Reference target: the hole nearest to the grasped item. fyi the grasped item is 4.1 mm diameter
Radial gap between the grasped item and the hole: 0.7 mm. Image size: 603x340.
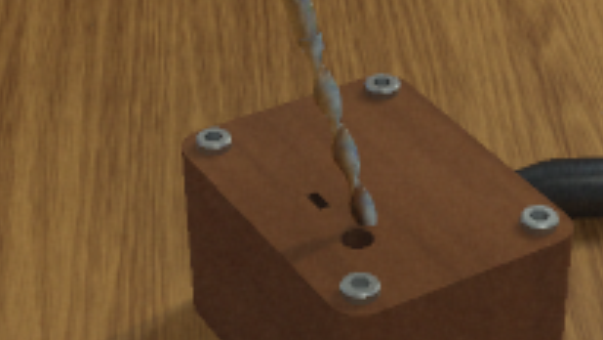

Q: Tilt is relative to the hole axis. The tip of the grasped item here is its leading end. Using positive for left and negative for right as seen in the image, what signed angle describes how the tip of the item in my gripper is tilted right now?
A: -15°
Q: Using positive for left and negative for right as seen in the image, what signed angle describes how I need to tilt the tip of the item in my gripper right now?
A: 15°
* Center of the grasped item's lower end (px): (366, 222)
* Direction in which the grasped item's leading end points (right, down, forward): [0.25, 0.81, 0.52]
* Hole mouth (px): (357, 238)
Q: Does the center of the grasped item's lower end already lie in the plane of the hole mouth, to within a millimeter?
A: Yes
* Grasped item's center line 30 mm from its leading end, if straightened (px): (366, 60)
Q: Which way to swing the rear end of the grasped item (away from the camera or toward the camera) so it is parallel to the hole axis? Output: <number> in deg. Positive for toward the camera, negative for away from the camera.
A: 7
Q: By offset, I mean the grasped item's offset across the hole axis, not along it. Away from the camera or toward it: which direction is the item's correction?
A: Toward the camera.
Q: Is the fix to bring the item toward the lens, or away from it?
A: Toward the lens, 3 mm.
